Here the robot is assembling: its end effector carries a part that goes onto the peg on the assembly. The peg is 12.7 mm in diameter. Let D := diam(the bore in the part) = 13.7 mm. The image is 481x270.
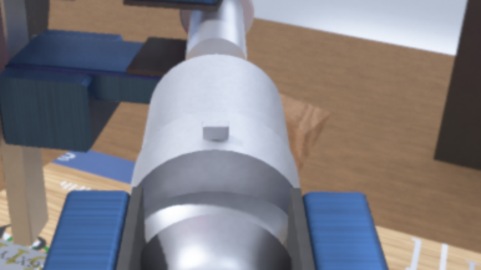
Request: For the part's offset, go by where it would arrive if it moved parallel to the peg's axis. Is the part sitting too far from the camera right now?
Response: No
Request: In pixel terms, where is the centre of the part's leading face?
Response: (216, 114)
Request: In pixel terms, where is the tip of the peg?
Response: (216, 66)
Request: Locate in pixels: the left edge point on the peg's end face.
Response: (185, 66)
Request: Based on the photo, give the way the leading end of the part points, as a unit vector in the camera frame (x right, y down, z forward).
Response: [0.00, -0.42, 0.91]
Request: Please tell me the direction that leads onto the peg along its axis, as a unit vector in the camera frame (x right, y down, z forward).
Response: [0.00, -0.42, 0.91]
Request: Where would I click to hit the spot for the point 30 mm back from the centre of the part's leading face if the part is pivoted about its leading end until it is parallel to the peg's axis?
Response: (215, 221)
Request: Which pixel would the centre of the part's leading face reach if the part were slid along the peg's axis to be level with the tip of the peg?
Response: (216, 58)
